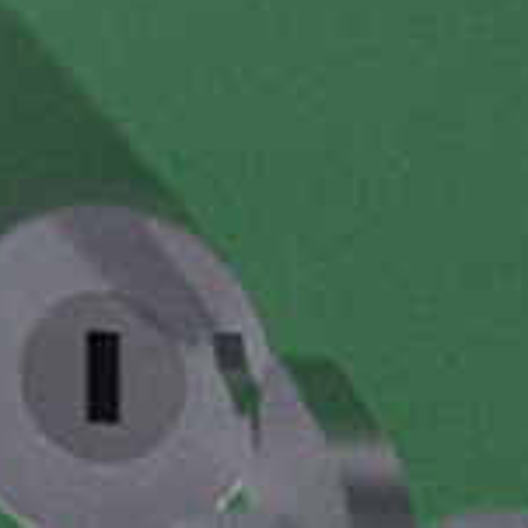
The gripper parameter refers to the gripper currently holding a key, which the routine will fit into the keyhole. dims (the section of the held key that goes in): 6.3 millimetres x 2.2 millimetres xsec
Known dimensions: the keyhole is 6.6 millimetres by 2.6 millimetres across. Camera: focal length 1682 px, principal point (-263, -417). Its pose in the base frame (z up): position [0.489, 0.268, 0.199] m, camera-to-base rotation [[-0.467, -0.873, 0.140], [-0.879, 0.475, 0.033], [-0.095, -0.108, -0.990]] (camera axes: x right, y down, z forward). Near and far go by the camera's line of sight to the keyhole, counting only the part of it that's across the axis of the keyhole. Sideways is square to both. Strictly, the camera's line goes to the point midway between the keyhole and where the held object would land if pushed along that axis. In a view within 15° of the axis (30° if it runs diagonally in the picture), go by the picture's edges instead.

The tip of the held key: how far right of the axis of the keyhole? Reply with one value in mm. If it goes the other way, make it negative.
8.4
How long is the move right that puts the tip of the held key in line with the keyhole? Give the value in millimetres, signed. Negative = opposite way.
-8.4
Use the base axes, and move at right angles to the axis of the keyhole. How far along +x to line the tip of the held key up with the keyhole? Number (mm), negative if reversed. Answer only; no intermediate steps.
1.3
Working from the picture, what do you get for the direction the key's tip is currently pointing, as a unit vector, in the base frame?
[0.07, -0.03, -1.00]
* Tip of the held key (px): (212, 342)
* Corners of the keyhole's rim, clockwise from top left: (85, 329), (120, 331), (120, 424), (85, 422)
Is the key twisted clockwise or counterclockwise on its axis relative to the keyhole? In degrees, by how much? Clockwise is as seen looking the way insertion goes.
Counterclockwise, 1 degree
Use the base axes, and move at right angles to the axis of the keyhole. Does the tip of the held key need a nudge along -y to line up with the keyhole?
No
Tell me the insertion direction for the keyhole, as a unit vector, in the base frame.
[0.00, 0.00, -1.00]
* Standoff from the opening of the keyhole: 0.2 mm
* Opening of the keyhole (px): (103, 377)
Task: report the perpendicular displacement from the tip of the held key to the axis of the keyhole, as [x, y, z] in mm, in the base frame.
[1.3, 8.4, 0.0]
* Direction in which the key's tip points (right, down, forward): [0.08, 0.03, 1.00]
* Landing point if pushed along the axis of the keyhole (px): (211, 341)
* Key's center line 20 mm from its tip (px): (275, 476)
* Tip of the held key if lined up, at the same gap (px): (103, 378)
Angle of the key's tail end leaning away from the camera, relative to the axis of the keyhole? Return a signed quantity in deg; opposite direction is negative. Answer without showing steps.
4
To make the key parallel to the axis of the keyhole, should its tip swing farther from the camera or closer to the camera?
Farther
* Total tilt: 4 degrees
